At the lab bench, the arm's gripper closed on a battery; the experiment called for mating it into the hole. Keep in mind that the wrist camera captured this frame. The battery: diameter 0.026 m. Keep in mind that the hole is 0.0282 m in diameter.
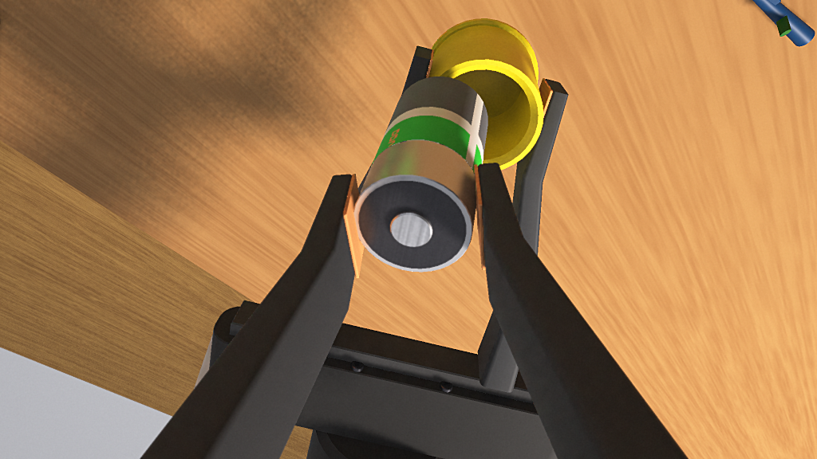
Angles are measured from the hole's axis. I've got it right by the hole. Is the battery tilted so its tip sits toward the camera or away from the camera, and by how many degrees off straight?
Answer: Tip toward the camera, 4°
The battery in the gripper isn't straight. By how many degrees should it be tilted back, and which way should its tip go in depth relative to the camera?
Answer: 4°, tip away from the camera
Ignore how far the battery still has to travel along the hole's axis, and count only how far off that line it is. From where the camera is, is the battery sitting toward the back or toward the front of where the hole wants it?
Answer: front
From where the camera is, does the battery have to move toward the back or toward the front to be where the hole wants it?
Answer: back
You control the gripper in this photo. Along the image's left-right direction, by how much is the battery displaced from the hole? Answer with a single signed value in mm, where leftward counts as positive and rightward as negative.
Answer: +11.3 mm
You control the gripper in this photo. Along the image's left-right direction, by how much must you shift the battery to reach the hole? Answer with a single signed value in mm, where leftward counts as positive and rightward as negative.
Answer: -11.3 mm
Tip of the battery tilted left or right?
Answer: Right
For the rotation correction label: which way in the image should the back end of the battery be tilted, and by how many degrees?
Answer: Right, 5°
